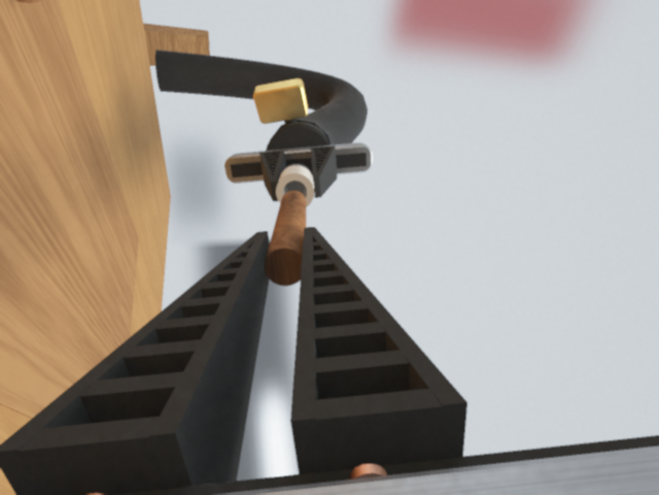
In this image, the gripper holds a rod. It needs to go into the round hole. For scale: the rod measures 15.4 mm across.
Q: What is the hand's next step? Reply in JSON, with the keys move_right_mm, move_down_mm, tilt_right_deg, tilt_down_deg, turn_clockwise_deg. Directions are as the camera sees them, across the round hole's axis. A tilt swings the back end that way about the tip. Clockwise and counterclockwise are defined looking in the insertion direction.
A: {"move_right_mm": 0.0, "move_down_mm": -0.2, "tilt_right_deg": 0, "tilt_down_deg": 0, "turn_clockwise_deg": 0}
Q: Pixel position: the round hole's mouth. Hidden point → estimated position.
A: (295, 192)
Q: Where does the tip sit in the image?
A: (293, 203)
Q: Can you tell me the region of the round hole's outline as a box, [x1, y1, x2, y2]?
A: [283, 180, 307, 203]
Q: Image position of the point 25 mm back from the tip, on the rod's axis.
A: (292, 214)
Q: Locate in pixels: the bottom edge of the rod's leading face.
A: (294, 215)
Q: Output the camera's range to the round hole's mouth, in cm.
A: 24.9 cm
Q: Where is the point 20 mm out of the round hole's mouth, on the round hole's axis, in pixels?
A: (294, 199)
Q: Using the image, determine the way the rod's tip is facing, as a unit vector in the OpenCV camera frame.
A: [-0.06, -0.37, 0.93]
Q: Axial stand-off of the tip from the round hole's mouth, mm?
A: Can't tell exactly when looking along the axis: probably 13 to 39 mm. A look from the side would help.
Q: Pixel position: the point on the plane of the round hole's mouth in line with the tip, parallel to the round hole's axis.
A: (295, 192)
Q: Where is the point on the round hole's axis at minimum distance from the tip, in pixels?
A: (293, 202)
